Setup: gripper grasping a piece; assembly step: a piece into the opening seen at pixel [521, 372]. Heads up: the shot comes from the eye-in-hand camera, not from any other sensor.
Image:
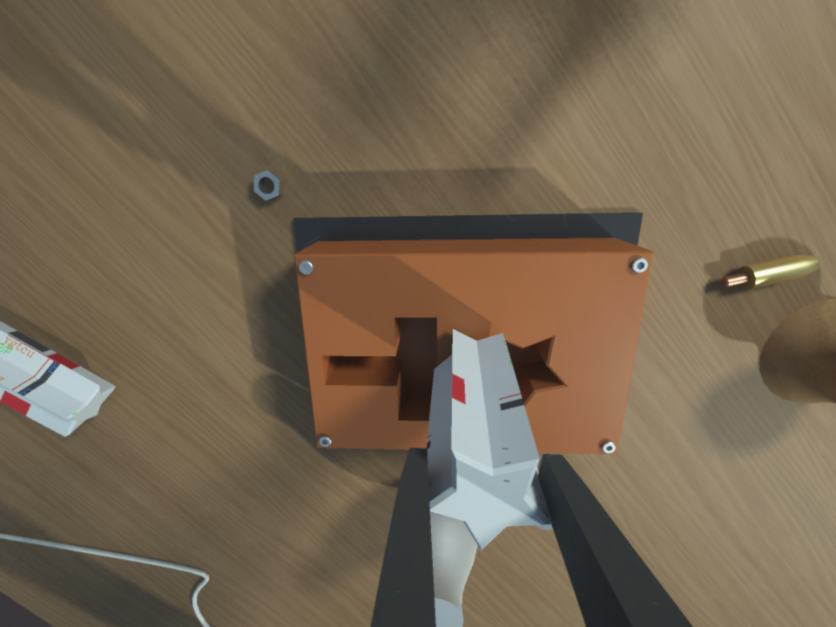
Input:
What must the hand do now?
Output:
Tilt the piece's tail end 3 deg to the right, pivoting on its tip. Roll it 4 deg anticlockwise, as seen from its tail end. Move the piece 18.7 mm to the right and 14.1 mm further from the camera. Then slide it straight in.
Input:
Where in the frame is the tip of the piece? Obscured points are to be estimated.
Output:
(474, 360)
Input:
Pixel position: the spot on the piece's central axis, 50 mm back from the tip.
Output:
(480, 427)
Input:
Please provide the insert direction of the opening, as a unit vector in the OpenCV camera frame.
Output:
[0.06, -0.32, 0.94]
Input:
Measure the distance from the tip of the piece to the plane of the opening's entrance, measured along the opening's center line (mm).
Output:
2.4 mm
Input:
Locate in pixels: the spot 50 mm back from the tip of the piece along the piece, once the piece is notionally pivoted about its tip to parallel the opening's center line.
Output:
(487, 425)
